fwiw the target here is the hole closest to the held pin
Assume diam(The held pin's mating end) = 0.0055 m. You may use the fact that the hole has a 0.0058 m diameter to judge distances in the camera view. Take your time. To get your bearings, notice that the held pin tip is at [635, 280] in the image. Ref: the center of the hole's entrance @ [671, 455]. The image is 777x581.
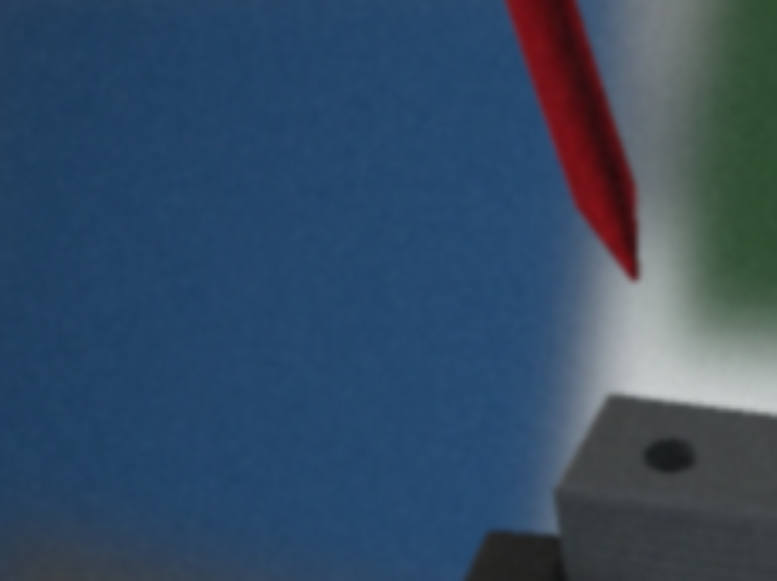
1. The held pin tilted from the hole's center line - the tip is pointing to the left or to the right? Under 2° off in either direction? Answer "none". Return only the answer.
Right
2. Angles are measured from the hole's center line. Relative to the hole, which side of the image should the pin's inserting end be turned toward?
Left
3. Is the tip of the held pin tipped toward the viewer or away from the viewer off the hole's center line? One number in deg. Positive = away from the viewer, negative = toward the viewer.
-6.6
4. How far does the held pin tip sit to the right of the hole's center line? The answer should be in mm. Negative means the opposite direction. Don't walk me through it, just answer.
-2.4
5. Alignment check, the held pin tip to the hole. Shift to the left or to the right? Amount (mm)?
2.4 mm right
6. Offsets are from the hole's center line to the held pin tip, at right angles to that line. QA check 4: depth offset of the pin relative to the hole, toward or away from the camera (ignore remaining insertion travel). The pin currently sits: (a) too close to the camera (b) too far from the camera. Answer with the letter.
a
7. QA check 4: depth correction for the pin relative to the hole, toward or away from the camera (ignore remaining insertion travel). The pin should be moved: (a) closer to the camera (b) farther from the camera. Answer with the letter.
b
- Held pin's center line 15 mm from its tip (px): [580, 121]
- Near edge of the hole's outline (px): [672, 472]
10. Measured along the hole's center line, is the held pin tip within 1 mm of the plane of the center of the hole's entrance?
No
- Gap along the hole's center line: 22.6 mm
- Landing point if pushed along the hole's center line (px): [649, 484]
